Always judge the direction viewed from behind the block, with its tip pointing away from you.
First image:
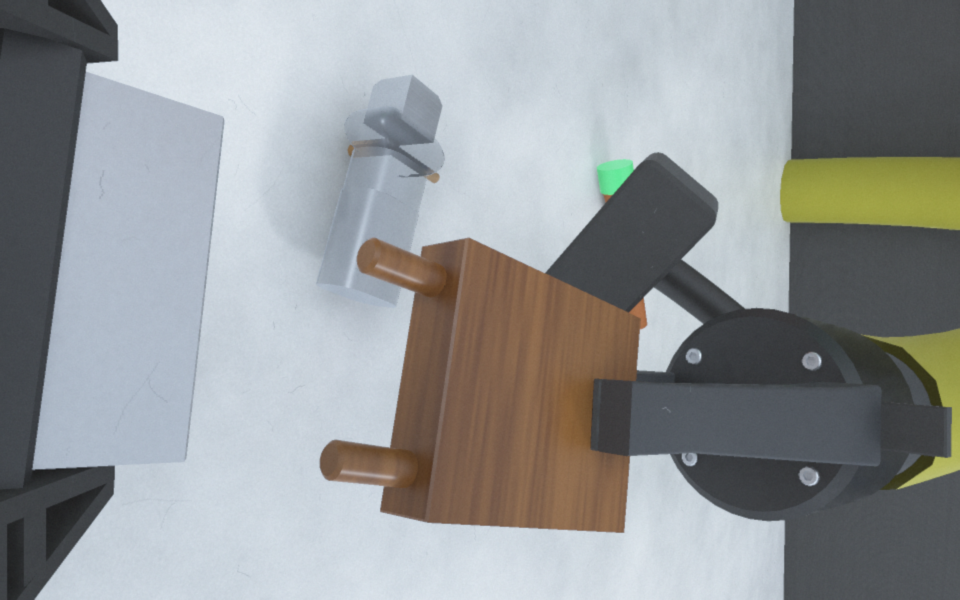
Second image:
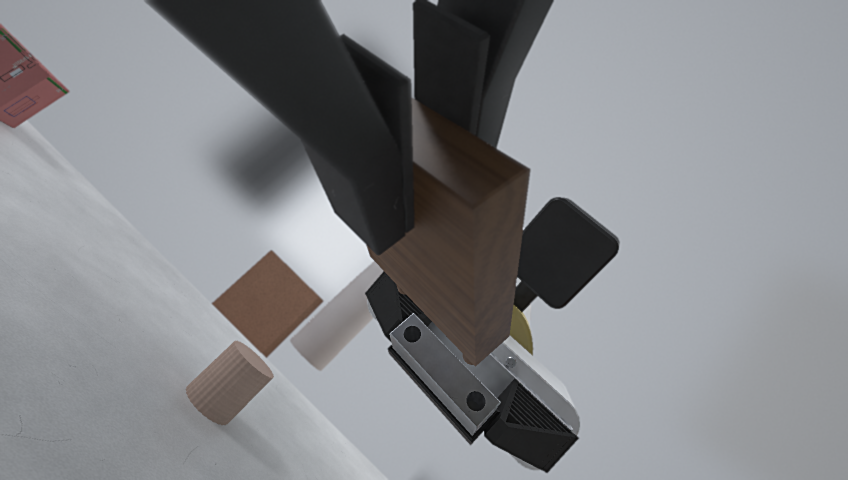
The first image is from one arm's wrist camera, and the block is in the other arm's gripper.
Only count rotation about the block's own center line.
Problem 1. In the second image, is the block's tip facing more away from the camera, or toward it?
Away

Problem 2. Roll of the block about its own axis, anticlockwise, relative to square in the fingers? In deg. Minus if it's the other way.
-3
